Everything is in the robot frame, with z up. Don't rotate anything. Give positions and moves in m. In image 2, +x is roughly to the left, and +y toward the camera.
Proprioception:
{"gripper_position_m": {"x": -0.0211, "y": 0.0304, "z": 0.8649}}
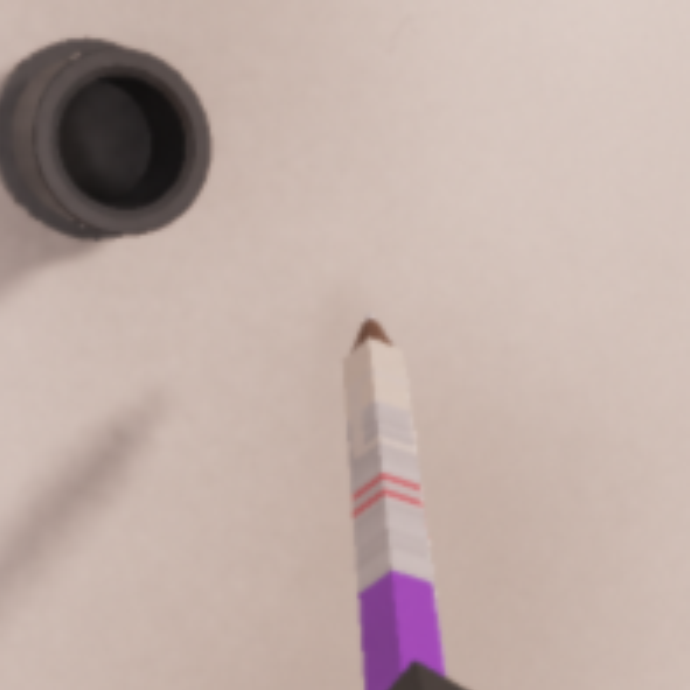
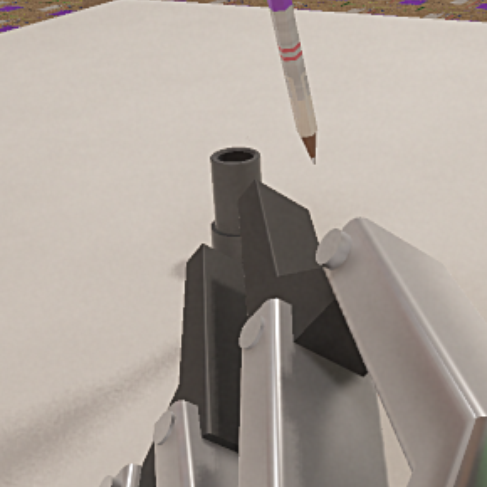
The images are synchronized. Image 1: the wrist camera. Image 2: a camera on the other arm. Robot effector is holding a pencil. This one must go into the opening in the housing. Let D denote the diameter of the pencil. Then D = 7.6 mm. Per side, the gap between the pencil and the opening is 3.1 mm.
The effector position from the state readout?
{"x": -0.0211, "y": 0.0304, "z": 0.8649}
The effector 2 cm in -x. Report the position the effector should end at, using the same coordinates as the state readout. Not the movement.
{"x": -0.0411, "y": 0.0304, "z": 0.8649}
